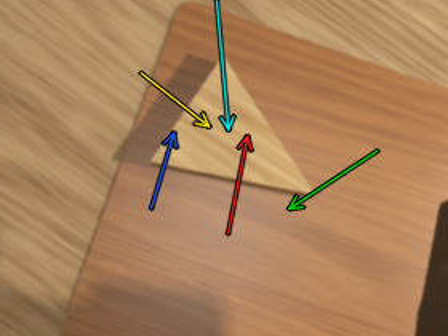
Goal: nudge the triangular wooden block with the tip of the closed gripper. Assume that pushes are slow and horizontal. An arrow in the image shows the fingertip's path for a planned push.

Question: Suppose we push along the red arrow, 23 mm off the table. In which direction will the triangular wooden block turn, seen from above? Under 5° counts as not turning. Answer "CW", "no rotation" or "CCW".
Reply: CCW

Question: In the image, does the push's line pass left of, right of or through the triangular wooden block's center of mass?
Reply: Right of it

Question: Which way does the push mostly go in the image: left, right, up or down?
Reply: up

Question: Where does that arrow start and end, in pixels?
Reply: From (228, 233) to (247, 136)
